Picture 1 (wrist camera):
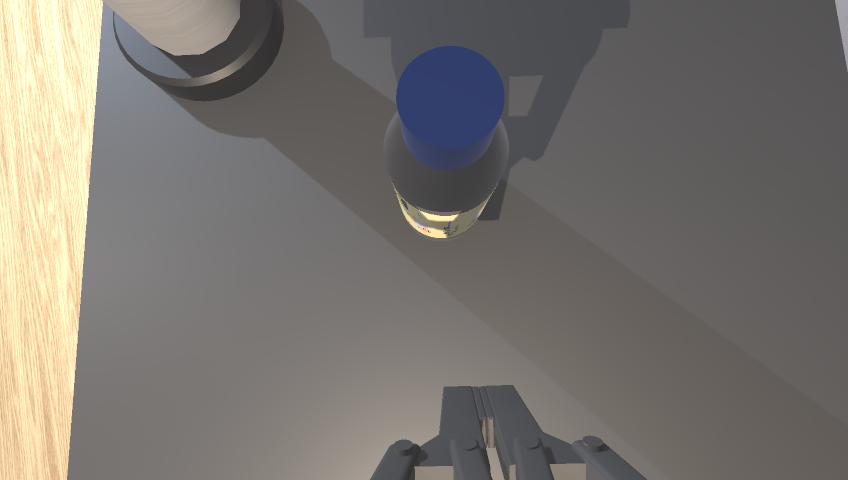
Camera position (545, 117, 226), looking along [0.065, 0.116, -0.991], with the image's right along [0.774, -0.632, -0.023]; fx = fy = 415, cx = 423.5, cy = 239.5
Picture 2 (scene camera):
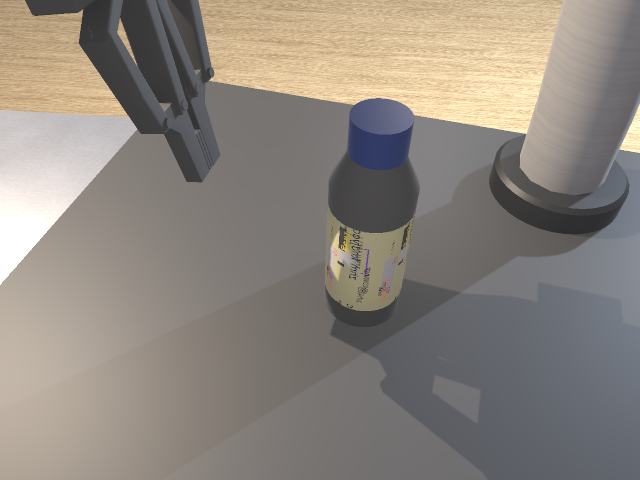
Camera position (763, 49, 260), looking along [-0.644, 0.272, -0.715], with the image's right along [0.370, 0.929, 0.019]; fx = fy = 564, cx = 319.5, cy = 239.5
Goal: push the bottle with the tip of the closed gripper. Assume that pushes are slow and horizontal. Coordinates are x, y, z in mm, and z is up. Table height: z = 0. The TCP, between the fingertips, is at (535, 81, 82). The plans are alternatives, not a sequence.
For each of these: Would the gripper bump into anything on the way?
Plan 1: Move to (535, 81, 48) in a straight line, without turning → No.
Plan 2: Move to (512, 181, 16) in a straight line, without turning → No.
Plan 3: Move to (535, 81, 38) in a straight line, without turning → No.
